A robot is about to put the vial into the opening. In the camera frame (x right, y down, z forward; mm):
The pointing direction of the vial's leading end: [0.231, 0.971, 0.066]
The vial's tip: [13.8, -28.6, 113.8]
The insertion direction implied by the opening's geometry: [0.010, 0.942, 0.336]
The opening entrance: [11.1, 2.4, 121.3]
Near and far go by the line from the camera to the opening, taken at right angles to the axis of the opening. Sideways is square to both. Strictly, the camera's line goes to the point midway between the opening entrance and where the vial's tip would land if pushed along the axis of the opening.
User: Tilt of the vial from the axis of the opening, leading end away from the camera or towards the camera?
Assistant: Towards
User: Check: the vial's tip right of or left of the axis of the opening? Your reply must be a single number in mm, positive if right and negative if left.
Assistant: +2.7
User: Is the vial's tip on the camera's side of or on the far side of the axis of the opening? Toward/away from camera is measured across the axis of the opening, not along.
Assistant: Far side
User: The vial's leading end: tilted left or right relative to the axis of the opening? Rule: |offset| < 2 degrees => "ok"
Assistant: Right
